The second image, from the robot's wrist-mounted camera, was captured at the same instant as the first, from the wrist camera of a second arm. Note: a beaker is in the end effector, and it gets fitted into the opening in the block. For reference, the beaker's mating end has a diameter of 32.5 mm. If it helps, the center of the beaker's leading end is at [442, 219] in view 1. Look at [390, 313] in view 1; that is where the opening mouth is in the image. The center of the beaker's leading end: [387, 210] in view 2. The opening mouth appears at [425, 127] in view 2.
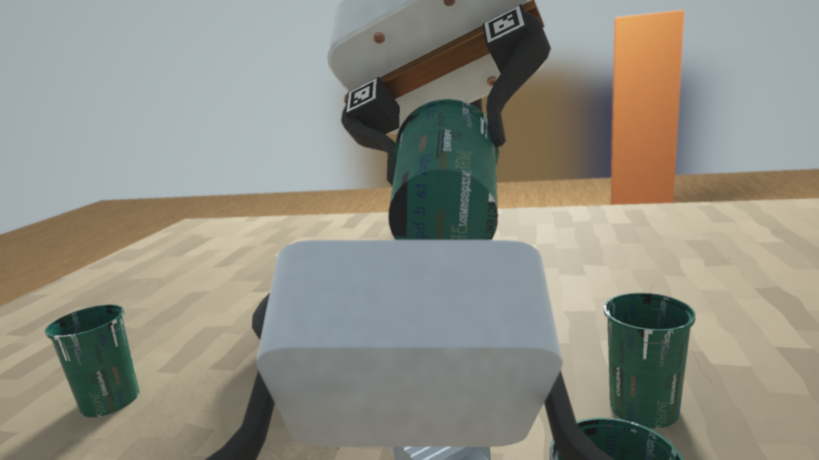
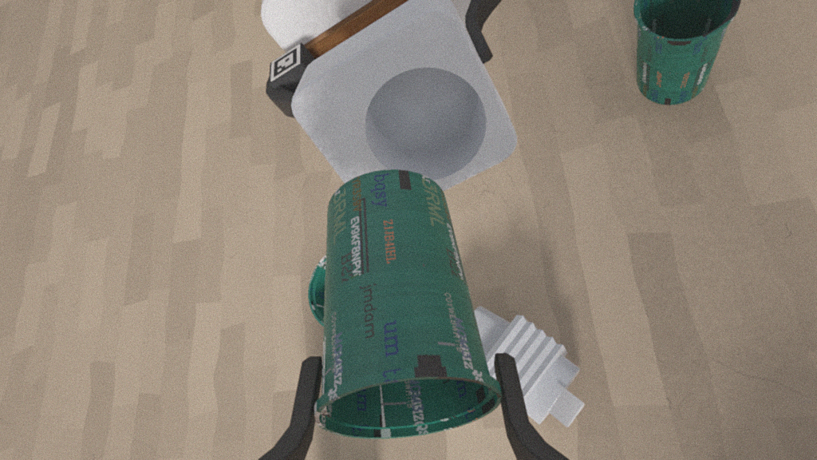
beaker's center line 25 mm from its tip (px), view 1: [444, 183]
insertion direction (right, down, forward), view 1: [0.00, 0.77, -0.64]
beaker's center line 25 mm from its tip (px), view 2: [396, 290]
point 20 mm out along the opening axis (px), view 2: [428, 157]
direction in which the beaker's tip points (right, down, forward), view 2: [-0.11, -0.80, 0.58]
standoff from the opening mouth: 33 mm
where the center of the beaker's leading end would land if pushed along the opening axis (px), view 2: [389, 154]
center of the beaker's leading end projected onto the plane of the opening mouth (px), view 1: [448, 318]
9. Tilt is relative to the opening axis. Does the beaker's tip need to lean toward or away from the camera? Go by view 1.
It needs to lean away from the camera.
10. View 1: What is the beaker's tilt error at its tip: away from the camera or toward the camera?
The tip is off by 19° toward the camera.
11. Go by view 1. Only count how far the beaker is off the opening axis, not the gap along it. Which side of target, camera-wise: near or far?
Far.
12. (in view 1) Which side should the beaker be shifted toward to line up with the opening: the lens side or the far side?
the lens side
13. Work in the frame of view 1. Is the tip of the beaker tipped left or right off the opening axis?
left
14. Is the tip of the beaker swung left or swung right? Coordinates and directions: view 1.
It's swung left.
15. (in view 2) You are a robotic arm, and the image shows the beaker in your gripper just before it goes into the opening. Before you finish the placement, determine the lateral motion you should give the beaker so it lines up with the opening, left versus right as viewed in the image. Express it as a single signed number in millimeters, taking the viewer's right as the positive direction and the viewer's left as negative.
+12 mm
